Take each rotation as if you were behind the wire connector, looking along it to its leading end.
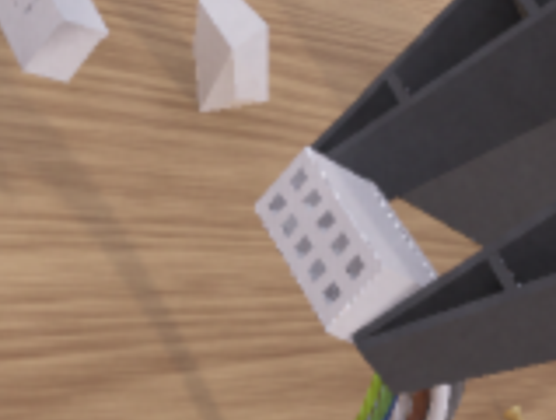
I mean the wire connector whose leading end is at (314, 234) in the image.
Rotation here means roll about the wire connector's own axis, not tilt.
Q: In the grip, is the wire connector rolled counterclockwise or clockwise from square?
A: clockwise
